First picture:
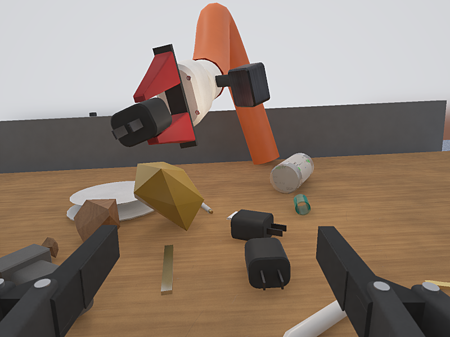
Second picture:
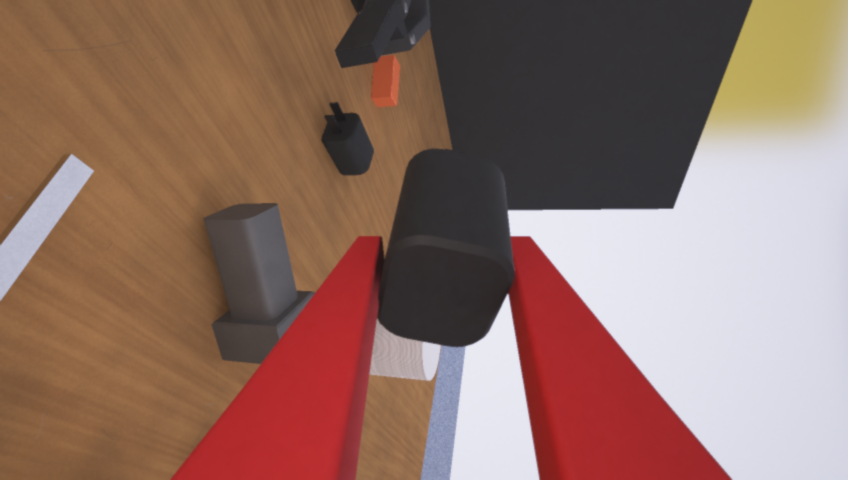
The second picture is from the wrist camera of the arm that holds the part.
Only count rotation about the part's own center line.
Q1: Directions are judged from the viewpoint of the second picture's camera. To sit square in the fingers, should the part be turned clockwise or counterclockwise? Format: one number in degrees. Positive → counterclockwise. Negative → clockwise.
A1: +12
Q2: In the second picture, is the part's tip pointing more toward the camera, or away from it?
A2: away
